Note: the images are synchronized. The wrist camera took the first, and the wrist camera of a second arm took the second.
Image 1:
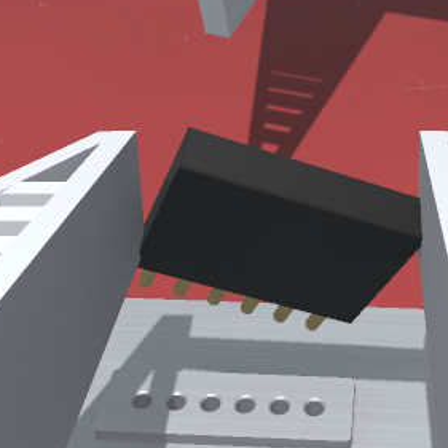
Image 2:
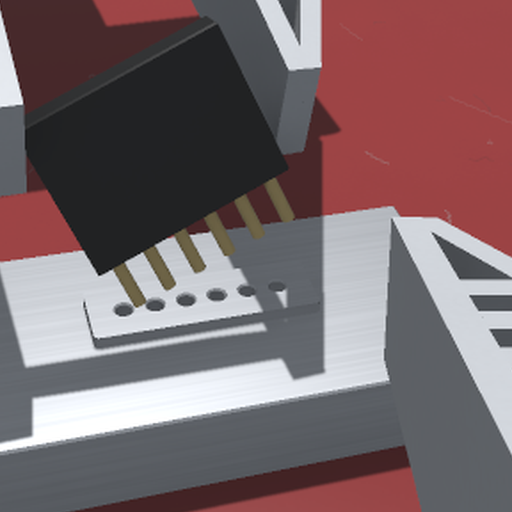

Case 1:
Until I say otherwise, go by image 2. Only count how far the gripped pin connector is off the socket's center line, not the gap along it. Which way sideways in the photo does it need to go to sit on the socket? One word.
left
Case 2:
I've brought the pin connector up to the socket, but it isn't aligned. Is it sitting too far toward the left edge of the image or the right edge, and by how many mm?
The right edge, 1.9 mm
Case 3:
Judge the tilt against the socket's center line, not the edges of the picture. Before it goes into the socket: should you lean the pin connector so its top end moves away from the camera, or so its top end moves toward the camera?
toward
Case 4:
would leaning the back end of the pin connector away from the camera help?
no
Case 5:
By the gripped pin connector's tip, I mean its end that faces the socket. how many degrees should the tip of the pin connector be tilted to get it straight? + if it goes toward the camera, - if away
-9°
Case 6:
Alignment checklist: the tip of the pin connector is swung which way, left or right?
right
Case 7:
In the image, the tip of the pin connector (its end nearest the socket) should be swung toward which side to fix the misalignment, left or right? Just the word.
left
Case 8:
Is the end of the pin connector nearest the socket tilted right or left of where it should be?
right
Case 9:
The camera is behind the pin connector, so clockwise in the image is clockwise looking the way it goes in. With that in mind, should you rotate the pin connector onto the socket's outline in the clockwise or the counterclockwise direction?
Rotate it in the clockwise direction.
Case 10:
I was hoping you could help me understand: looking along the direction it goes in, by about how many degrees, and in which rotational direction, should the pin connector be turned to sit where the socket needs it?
3° clockwise
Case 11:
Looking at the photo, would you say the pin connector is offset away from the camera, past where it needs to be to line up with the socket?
No
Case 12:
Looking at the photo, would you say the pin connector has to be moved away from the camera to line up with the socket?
Yes
